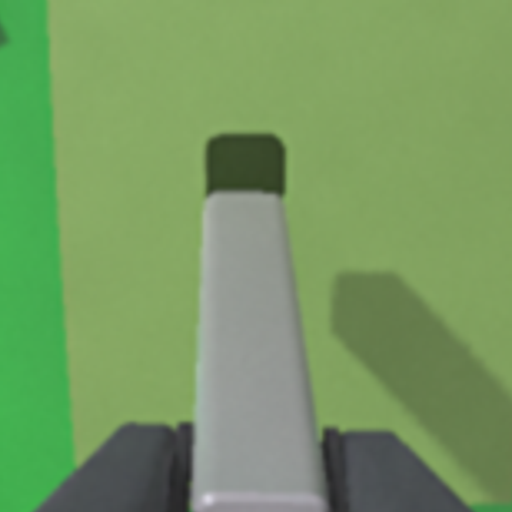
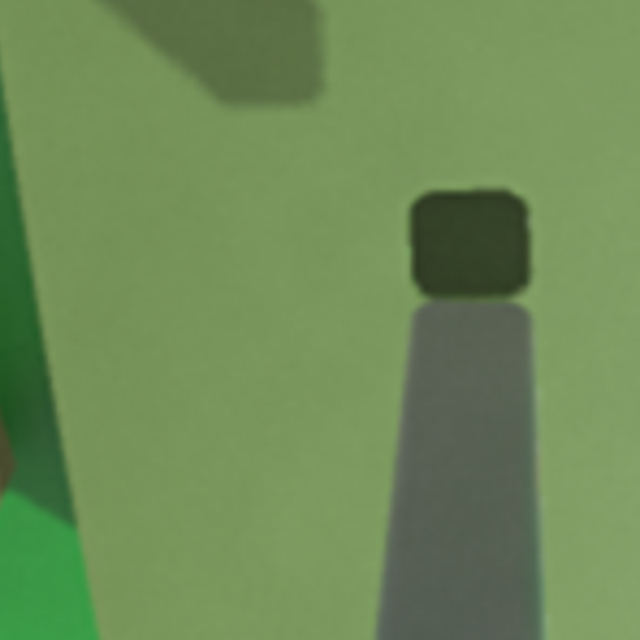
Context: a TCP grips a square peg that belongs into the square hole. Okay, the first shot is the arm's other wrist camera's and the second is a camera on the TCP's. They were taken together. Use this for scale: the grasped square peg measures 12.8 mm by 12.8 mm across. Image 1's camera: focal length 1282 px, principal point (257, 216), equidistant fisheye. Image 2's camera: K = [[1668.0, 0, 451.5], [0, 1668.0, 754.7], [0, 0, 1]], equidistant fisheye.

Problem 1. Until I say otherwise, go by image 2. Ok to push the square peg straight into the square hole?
No. Twist the square peg 2° anticlockwise, as seen from its back end. Then push it straight in.
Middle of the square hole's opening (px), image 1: (245, 173)
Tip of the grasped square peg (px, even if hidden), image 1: (244, 230)
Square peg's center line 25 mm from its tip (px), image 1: (246, 290)
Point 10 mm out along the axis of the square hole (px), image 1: (245, 190)
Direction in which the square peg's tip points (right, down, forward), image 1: [-0.03, -0.32, 0.95]
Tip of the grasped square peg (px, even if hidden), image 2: (471, 355)
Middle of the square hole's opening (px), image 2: (469, 246)
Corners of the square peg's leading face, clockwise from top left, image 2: (415, 304), (528, 305), (526, 405), (416, 404)
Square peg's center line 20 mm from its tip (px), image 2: (468, 447)
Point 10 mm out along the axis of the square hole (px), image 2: (470, 277)
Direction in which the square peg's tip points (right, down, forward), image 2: [0.03, -0.63, 0.77]
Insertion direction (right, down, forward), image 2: [0.00, -0.62, 0.78]
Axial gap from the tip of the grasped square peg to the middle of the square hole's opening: 31 mm
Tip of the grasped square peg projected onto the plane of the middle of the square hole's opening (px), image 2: (469, 248)
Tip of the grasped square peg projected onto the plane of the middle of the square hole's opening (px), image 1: (245, 172)
